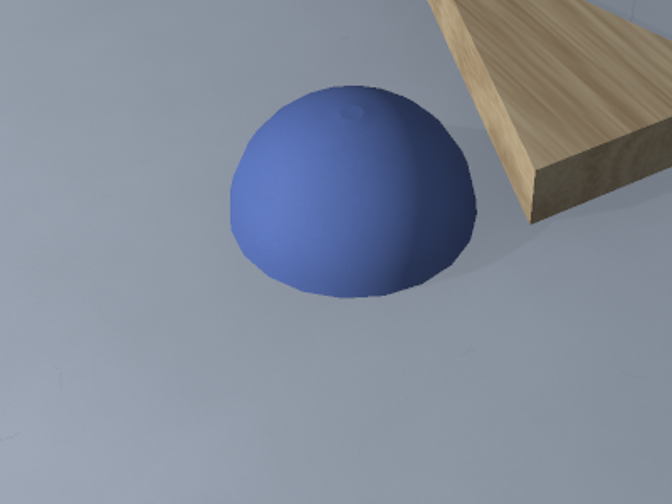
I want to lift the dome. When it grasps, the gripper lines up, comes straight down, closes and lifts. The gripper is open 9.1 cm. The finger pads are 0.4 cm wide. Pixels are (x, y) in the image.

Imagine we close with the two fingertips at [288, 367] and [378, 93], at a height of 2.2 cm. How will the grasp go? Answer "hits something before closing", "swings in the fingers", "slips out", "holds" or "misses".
hits something before closing
